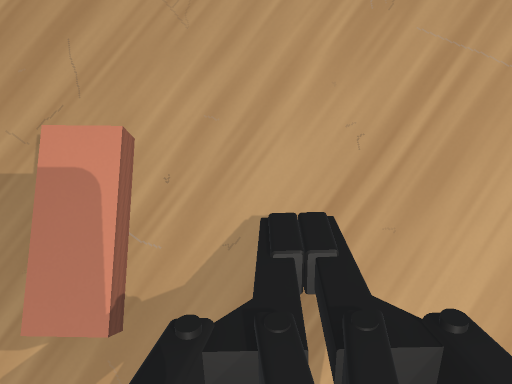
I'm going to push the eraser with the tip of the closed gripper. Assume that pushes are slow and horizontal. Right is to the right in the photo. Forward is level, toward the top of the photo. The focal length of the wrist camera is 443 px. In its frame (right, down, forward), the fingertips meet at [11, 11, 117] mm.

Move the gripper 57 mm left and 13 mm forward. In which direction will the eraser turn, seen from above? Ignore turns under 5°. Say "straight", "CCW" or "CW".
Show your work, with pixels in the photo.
The push goes from [297, 231] to [86, 183].
In the photo, it goes mostly left.
The center of mass is at [82, 228].
The push's line passes above the center of mass.
Pushing left, above the center of mass, turns it counterclockwise.
Answer: CCW

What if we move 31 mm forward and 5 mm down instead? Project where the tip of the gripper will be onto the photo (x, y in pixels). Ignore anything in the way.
[293, 124]

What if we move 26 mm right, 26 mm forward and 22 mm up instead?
[417, 106]

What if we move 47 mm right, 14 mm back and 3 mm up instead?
[487, 288]

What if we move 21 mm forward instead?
[295, 155]
